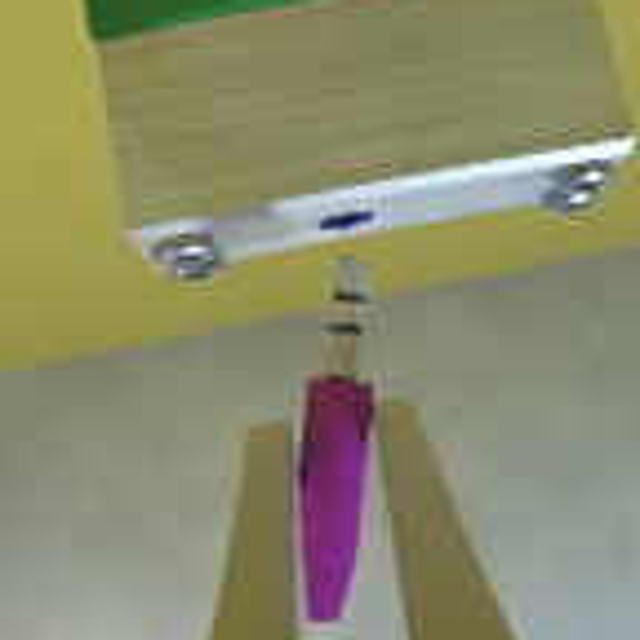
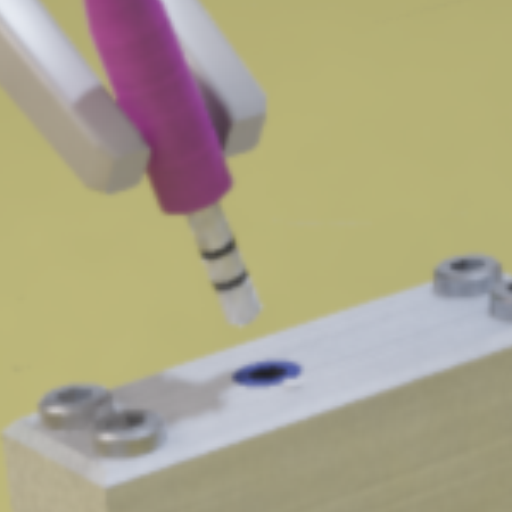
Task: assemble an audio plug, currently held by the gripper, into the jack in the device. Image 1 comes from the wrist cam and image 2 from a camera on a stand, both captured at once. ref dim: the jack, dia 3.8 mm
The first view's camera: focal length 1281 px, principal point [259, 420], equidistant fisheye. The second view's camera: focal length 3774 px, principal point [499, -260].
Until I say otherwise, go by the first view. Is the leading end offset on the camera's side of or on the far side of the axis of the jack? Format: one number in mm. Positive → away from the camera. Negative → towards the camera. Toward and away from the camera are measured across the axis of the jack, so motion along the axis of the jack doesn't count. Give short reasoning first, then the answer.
The first view: leading end at [352, 258], jack at [345, 220]
The second view: leading end at [245, 317], jack at [267, 373]
Let g be the gap along the axis, d the offset away from the first view's camera, and s the offset to the right in the first view
s ≈ -0.1 mm
In the first view it looks 4.3 mm out along the axis: 0.97 g + 0.23 d = 4.3
In the second view it looks -1.5 mm across the axis (right is positive): 0.53 d + 0.85 s = -1.5
Solving: g = 5.1 mm, d = -2.7 mm
Answer: -2.7
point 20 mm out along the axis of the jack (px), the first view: [379, 391]
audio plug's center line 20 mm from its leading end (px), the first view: [335, 436]
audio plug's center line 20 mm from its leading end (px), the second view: [175, 139]
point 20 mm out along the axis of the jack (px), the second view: [245, 173]
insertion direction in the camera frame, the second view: [0.09, 0.98, 0.20]
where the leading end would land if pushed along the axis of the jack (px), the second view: [251, 367]
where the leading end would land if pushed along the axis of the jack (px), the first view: [343, 215]
